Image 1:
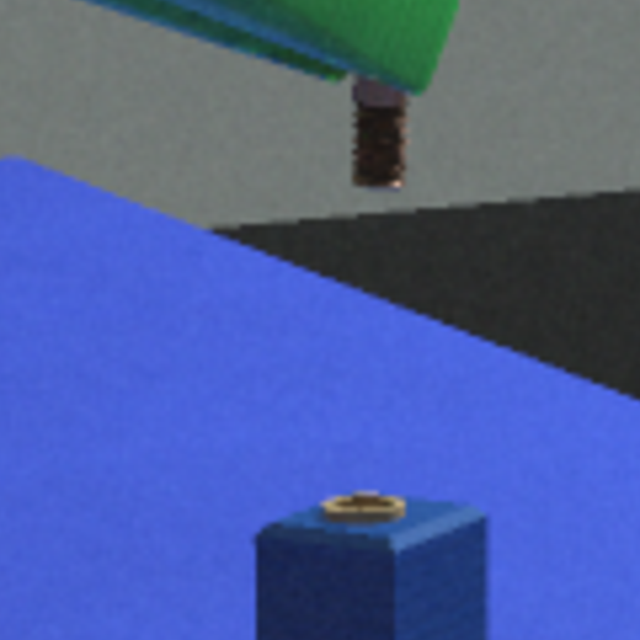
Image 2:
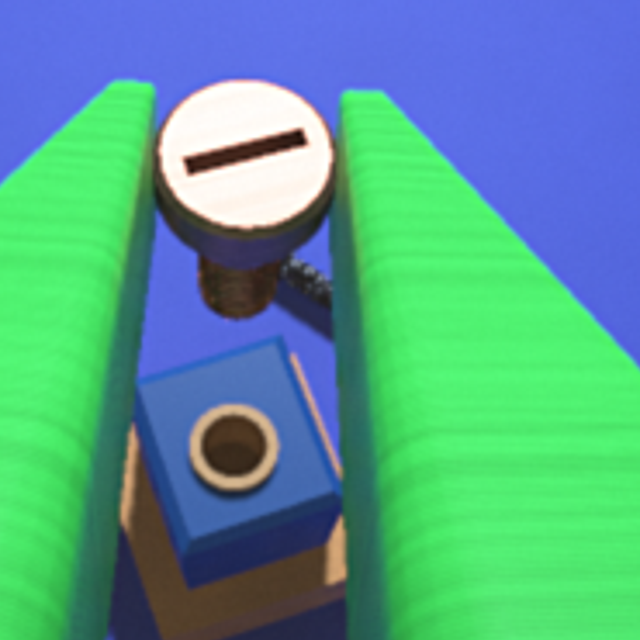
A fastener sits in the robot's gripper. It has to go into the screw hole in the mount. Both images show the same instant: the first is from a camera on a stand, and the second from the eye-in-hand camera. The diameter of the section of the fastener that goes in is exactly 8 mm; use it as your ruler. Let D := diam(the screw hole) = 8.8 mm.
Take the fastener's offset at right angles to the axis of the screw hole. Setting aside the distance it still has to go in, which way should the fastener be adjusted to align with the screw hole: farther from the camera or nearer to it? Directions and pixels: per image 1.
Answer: Nearer
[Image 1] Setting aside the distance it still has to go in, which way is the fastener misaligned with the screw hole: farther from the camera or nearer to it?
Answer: Farther
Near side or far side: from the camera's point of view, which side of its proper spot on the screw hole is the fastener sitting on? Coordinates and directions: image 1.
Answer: Far side
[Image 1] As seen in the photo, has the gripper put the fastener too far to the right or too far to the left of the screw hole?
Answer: It has put it too far to the right.
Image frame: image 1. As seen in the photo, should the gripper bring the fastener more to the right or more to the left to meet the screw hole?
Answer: It should bring it more to the left.
